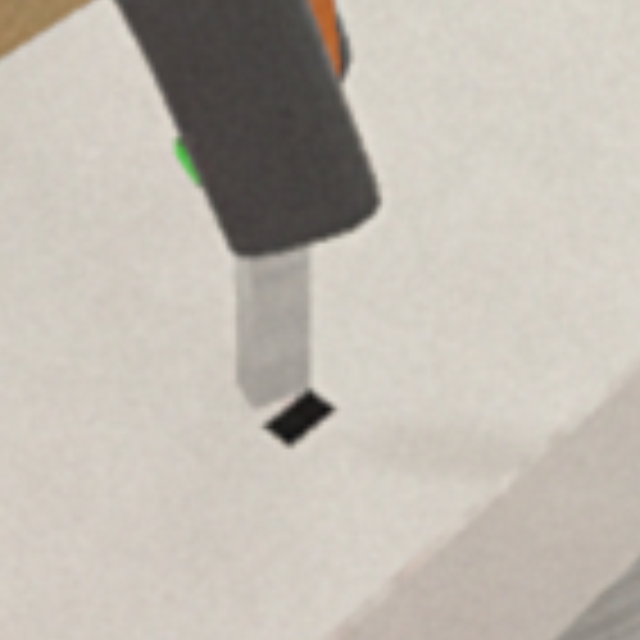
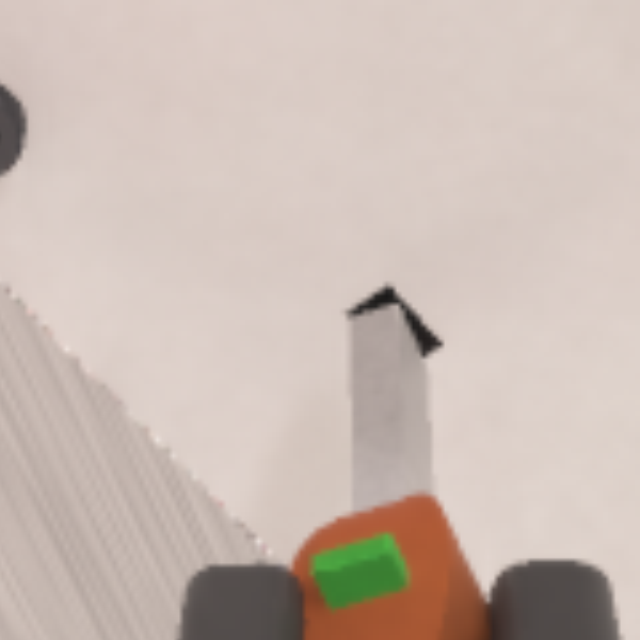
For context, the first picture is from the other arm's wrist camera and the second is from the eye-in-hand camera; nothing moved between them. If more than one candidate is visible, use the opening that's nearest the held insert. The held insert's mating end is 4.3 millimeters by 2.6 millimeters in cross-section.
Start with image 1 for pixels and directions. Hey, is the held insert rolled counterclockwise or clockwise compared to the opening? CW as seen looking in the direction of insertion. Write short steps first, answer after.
Across its tip, its midline runs from (244, 399) to (301, 377)
Matched to the opening, that would run from (250, 405) to (296, 371)
So it's rolled about 17° clockwise
Answer: Clockwise

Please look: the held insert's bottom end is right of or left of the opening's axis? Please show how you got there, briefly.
Tip at (273, 388), opening at (299, 417)
Gap along the axis ≈ 3.6 mm
Pushed straight in, it lands at (277, 424)
Its miss has a component of 22.8 px left
Scale that way ≈ 14.37 px/mm
Offset = 22.8 / 14.37 = 1.6 mm
Answer: Left

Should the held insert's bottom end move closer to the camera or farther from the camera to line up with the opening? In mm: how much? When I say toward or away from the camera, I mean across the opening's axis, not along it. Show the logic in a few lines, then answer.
Image 1: tip at (273, 388), opening at (299, 417)
Image 2: tip at (388, 340), opening at (394, 329)
Let g be the gap along the axis, d the offset away from image 1's camera, and s the offset to the right in image 1
s ≈ -1.6 mm
In image 1 it looks 2.2 mm out along the axis: 0.66 g + 0.75 d + 0.01 s = 2.2
In image 2 it looks -0.3 mm across the axis (right is positive): 1.0 d - 0.02 s = -0.3
Solving: g = 3.7 mm, d = -0.3 mm
Answer: Farther, 0.3 mm

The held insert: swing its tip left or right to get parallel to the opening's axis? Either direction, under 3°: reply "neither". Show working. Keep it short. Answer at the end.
Tip at (273, 388)
10 mm back along its center line: (272, 280)
If it were straight, that would be at (261, 283)
The difference has a component of 11.3 px right
At about 15.05 px/mm, that's 11.3 / 15.05 = 0.8 mm
Its rear end leans asin(0.8 / 10) = 5° that way, so its tip points left
Answer: Right

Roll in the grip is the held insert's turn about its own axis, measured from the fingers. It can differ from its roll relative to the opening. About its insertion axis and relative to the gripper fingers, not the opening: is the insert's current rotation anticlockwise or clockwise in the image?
anticlockwise
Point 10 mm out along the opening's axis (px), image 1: (288, 315)
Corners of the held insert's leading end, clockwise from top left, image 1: (236, 386), (293, 364), (309, 390), (253, 412)
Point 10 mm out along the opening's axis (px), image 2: (395, 439)
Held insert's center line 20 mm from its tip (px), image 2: (397, 608)
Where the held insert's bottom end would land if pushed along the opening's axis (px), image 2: (388, 303)
